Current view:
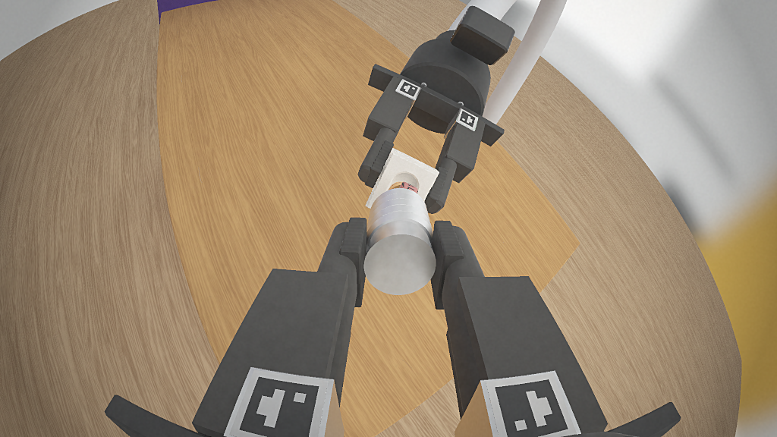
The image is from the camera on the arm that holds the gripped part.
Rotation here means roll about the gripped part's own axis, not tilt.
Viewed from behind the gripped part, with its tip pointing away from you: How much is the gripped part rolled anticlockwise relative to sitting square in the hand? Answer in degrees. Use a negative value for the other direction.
-25
